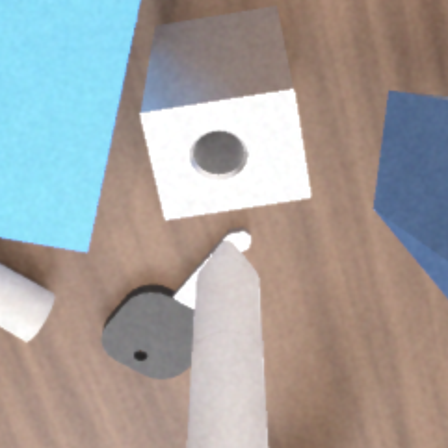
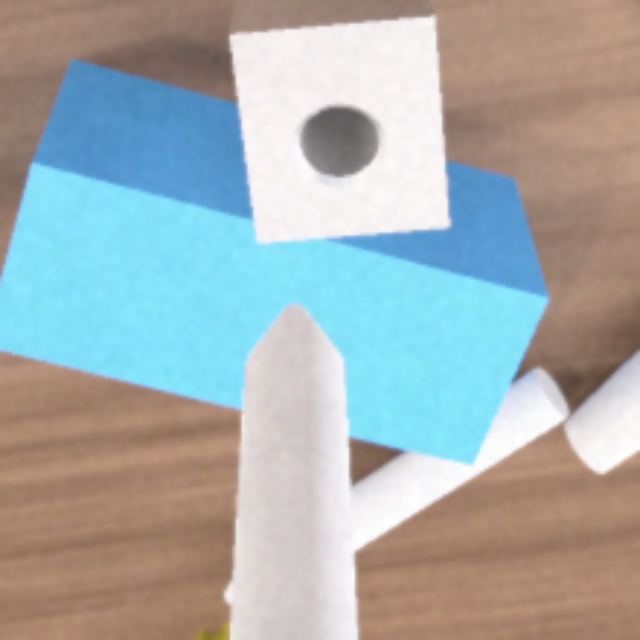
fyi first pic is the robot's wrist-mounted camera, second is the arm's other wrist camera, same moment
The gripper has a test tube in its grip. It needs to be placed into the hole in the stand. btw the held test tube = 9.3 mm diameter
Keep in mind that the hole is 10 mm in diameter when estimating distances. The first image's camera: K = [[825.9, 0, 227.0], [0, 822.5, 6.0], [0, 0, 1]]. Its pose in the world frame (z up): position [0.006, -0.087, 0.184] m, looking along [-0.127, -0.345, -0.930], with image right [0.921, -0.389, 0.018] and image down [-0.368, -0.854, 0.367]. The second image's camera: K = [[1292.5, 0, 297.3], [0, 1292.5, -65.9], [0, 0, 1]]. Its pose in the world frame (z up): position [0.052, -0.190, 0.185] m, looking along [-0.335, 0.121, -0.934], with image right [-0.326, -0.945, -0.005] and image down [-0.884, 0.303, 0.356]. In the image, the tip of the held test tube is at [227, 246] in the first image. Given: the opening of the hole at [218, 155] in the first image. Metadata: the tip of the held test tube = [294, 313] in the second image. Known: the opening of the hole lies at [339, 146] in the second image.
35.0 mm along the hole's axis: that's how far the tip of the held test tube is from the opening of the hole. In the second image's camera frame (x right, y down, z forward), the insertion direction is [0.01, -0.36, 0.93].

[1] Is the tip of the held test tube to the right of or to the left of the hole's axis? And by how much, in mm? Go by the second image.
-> left, 5.3 mm

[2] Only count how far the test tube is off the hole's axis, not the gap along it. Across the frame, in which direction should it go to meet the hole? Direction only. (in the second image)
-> right

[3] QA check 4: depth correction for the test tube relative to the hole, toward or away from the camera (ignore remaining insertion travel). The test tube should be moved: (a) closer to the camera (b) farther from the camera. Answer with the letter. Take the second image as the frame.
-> b
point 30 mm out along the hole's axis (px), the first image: [220, 253]
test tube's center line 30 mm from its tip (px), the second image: [294, 563]
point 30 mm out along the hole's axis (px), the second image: [346, 294]
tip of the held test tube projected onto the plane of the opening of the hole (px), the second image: [296, 135]
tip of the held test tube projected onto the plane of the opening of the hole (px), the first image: [224, 131]

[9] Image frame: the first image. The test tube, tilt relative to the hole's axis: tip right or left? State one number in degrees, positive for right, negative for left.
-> 1.0

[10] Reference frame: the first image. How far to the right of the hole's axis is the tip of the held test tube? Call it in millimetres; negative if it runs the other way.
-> 1.2
